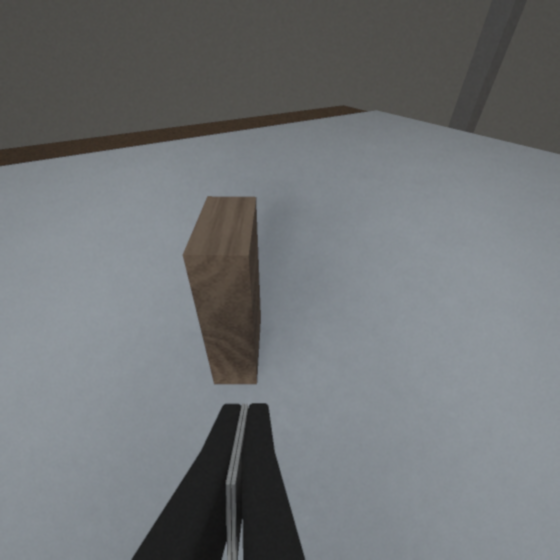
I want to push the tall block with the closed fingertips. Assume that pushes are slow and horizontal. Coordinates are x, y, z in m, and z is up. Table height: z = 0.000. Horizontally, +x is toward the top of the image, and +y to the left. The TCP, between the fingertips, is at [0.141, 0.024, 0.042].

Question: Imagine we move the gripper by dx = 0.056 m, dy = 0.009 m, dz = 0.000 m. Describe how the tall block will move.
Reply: It slides along with almost no turn.

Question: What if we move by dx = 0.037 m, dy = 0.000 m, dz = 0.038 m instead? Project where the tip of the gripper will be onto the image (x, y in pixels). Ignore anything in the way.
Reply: [248, 291]

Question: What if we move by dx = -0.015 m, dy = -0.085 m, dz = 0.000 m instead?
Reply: [491, 479]

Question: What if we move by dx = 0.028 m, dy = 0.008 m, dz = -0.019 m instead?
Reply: [236, 389]

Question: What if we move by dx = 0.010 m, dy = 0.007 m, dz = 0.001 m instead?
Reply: [230, 405]

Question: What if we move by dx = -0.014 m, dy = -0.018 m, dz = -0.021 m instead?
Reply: [292, 492]
